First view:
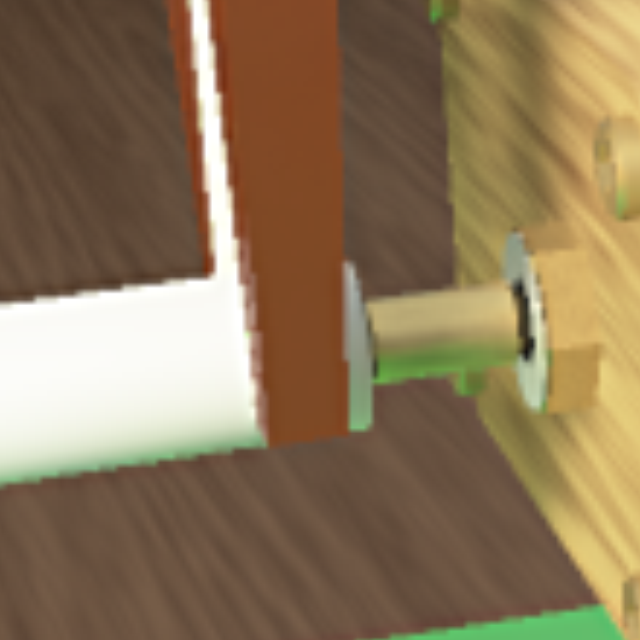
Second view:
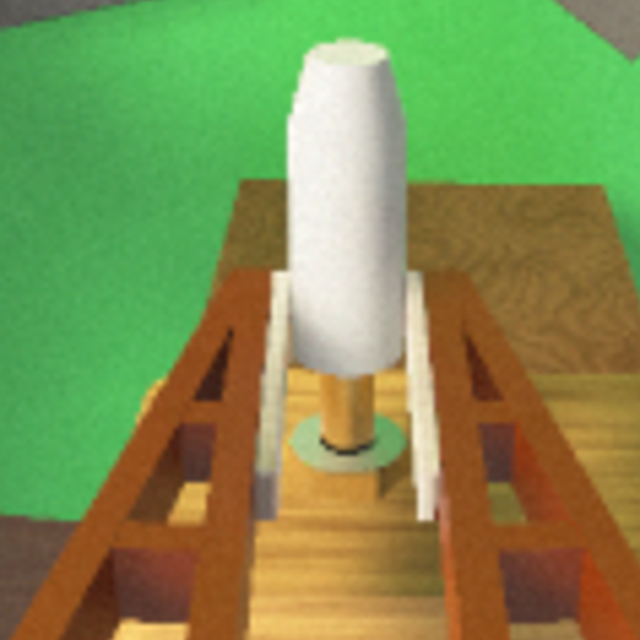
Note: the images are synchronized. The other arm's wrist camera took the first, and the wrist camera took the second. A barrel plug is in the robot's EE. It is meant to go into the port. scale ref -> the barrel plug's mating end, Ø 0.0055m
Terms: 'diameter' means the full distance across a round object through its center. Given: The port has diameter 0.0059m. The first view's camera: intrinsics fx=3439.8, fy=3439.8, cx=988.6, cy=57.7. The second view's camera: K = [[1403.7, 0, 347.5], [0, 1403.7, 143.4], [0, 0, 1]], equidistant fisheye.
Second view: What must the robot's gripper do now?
It's lined up and straight, so guide it straight in.
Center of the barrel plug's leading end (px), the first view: (522, 320)
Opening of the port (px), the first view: (524, 321)
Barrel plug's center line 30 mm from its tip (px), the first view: (56, 386)
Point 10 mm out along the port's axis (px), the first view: (373, 342)
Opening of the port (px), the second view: (348, 439)
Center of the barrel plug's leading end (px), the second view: (348, 439)
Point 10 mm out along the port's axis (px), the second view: (348, 357)
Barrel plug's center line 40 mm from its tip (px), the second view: (348, 70)
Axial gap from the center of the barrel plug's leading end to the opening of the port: 0.2 mm
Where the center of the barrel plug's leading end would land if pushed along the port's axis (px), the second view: (348, 440)
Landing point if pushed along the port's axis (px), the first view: (524, 320)
